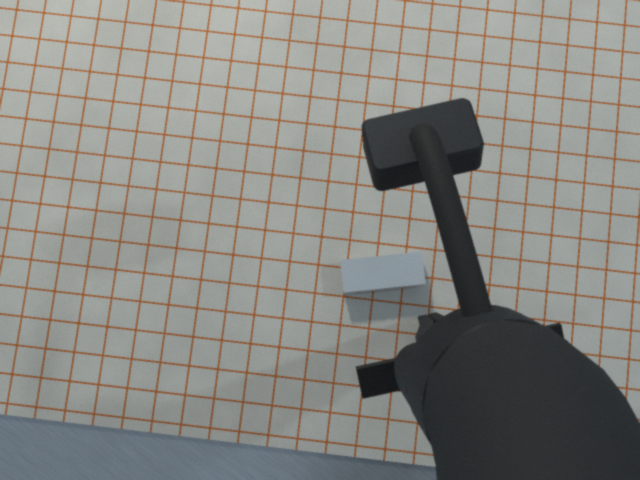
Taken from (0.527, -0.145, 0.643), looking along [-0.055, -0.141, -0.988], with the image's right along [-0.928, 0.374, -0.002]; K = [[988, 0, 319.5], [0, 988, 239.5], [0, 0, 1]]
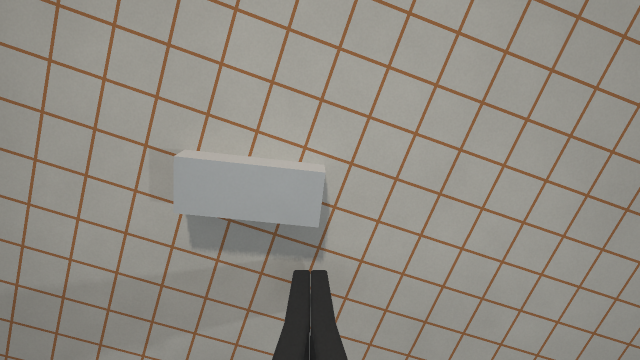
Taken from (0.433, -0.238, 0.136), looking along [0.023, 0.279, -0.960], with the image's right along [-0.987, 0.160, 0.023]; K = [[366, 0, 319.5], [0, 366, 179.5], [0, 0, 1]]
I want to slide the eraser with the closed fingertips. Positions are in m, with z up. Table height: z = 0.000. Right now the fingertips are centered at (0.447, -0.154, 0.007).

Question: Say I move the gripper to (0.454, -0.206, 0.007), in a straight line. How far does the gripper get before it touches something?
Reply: About 0.021 m

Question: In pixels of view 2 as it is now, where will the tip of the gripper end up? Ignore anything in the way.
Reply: (269, 171)

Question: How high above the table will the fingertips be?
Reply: 0.007 m
